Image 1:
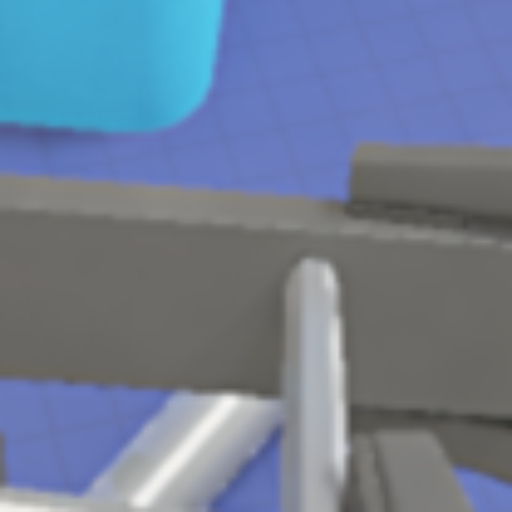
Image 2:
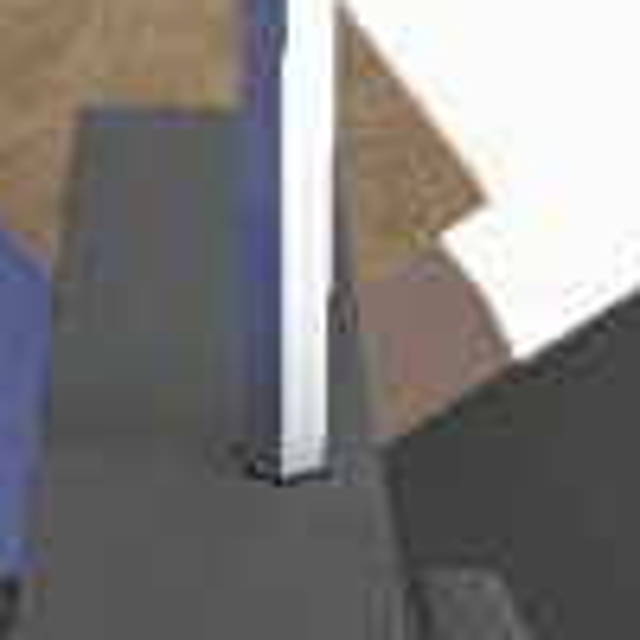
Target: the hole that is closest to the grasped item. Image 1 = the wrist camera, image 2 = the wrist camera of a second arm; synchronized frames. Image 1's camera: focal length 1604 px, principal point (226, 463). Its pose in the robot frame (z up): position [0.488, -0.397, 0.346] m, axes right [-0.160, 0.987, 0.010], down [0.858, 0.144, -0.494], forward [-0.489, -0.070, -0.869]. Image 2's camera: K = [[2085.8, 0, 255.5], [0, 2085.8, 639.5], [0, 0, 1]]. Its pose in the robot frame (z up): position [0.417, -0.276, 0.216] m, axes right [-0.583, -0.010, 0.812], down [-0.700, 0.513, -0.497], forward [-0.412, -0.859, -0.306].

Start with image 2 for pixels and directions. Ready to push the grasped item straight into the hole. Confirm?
No. Twist the grasped item 3.3 deg counterclockwise, as seen from its back end. Then push it straight in.
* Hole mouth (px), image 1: (311, 279)
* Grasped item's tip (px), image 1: (311, 279)
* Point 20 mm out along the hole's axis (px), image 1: (314, 331)
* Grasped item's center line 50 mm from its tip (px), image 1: (313, 436)
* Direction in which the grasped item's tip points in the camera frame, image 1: [0.04, -0.42, 0.91]
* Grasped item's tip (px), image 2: (283, 458)
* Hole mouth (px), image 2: (283, 460)
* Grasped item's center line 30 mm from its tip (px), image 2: (287, 24)
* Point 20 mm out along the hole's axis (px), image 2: (288, 185)
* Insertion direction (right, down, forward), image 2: [-0.01, 0.81, 0.59]
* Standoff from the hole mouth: 0 mm
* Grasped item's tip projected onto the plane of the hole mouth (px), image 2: (283, 460)
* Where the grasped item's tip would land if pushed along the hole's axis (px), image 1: (311, 279)
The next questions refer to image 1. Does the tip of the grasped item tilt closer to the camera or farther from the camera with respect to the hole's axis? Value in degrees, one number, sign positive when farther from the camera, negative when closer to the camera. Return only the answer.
-0.3
